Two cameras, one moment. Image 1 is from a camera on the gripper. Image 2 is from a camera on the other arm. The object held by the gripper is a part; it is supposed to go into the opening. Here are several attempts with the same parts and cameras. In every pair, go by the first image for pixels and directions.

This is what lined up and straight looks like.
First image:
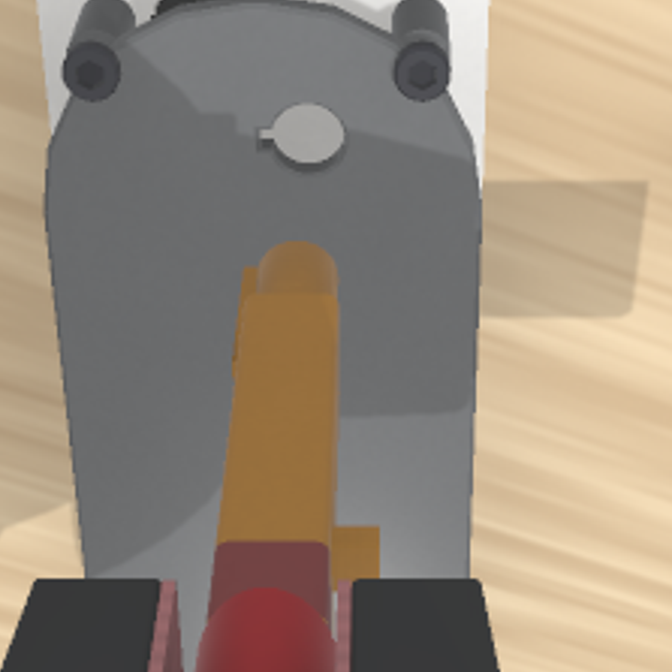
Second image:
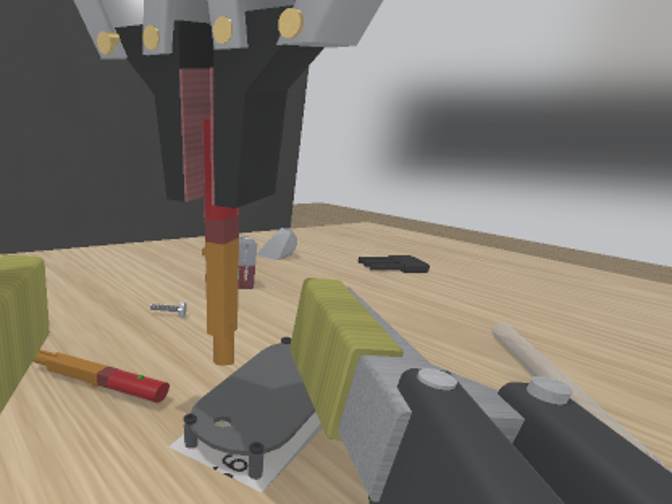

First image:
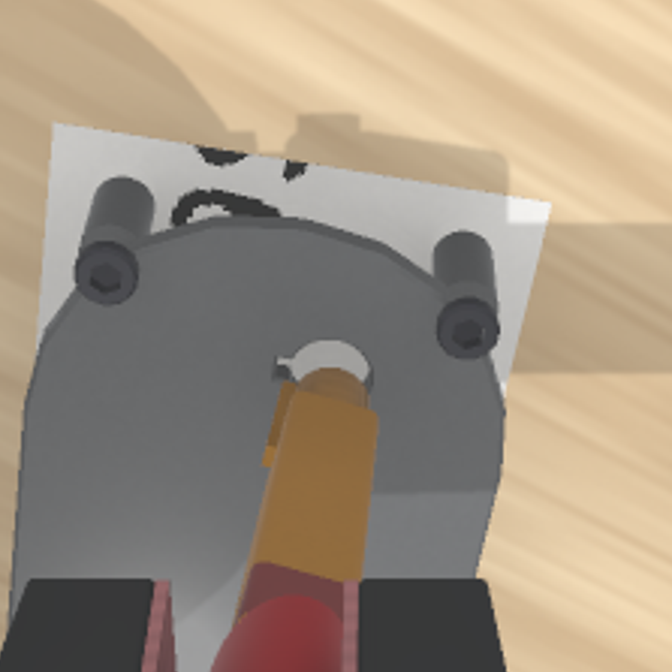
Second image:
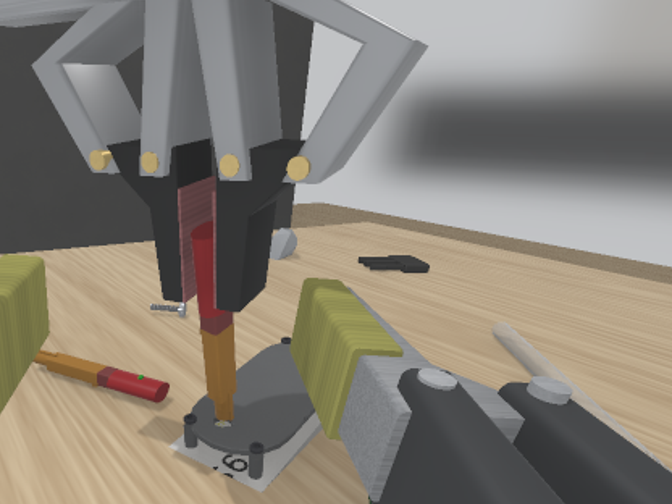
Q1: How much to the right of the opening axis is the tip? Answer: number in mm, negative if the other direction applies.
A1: 0.2

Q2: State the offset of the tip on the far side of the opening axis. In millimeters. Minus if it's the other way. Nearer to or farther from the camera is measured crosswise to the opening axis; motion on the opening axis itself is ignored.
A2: 1.3

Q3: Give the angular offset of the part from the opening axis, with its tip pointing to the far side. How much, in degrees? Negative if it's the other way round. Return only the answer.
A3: 11

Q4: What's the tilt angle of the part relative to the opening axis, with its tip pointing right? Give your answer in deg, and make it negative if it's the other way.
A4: 3
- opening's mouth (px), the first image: [329, 377]
